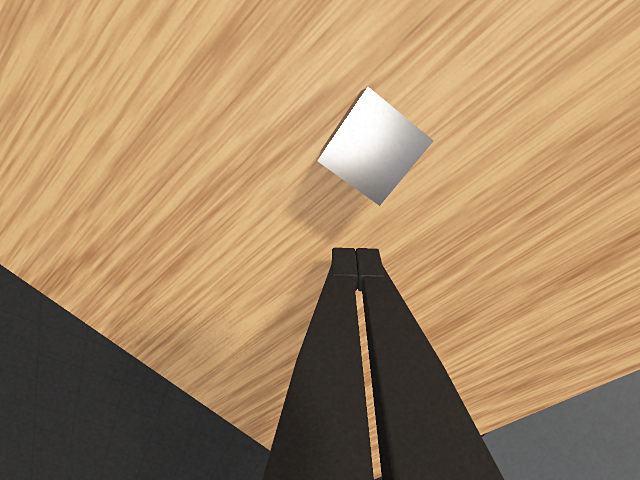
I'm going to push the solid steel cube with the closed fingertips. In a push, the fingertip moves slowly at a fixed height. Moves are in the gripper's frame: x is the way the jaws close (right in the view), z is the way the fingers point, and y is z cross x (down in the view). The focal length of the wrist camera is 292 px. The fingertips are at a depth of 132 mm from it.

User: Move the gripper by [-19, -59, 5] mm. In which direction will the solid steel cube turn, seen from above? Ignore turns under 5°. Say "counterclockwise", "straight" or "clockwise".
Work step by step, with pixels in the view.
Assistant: The push goes from [355, 255] to [310, 110].
In the view, it goes mostly up.
The center of mass is at [369, 146].
The push's line passes left of the center of mass.
Pushing up, left of the center of mass, turns it clockwise.
Answer: clockwise

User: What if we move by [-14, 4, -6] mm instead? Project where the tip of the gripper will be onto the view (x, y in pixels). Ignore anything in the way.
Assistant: [323, 269]

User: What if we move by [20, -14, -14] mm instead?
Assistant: [412, 245]

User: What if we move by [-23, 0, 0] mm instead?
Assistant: [304, 254]

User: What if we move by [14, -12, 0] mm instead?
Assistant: [388, 232]
